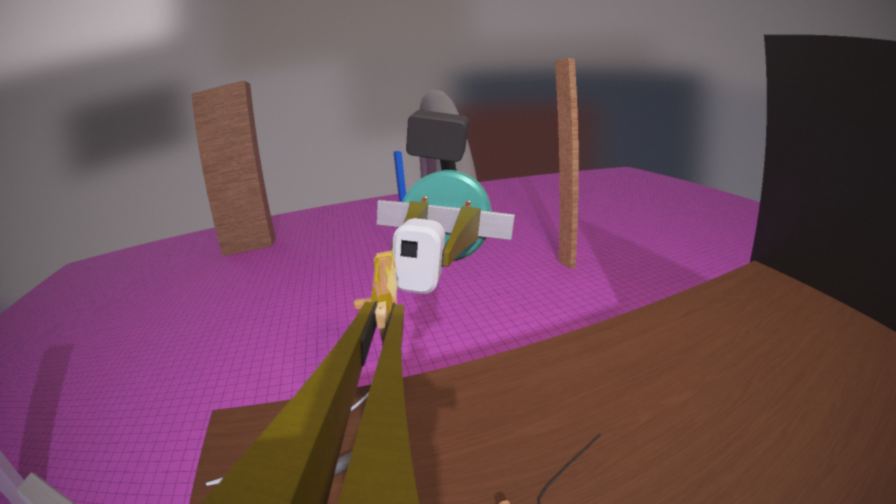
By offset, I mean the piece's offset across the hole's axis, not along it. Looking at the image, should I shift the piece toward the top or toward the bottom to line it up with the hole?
Shift it toward the top of the image.
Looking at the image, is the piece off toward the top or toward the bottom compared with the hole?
It's off toward the bottom of the image.
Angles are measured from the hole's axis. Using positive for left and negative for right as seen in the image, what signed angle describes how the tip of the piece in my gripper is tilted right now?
15°
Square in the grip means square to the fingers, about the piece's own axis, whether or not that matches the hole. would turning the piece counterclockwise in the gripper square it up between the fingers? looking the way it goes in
no
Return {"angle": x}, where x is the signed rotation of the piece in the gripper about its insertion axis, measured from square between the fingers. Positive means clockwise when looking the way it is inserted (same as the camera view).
{"angle": -12}
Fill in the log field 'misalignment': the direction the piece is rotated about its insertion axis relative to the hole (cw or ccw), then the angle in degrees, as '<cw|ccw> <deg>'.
ccw 13
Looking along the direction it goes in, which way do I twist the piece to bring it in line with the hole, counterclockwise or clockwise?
Twist it 13° clockwise.
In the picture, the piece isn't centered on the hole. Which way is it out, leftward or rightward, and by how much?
Leftward, 11.1 mm
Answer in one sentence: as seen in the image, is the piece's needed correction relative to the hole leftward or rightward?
Its needed correction is rightward.
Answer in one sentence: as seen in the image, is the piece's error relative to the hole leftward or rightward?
Its error is leftward.
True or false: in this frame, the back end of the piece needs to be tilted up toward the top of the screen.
True
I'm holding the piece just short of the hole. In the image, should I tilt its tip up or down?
Down
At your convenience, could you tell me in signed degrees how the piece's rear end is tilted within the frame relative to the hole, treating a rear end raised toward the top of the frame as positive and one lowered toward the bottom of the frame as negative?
-2°
